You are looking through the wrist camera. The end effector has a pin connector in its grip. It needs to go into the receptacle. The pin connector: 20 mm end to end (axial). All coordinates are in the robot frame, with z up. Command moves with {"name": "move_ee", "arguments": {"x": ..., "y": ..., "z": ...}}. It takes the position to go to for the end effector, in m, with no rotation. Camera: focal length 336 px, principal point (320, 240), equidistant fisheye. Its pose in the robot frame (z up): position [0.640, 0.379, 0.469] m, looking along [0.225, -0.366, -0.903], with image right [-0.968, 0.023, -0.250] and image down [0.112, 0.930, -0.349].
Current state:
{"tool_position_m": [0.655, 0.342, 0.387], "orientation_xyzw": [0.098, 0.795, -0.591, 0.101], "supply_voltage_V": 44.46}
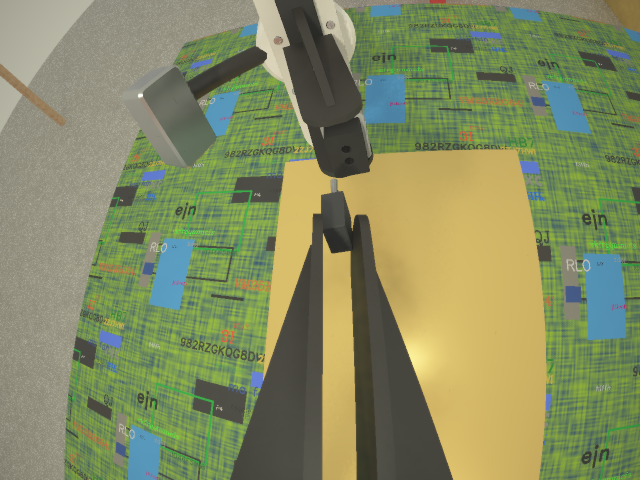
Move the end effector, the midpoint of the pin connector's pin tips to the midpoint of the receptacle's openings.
{"name": "move_ee", "arguments": {"x": 0.651, "y": 0.328, "z": 0.382}}
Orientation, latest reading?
[0.098, 0.795, -0.591, 0.101]
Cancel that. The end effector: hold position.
{"name": "move_ee", "arguments": {"x": 0.655, "y": 0.342, "z": 0.387}}
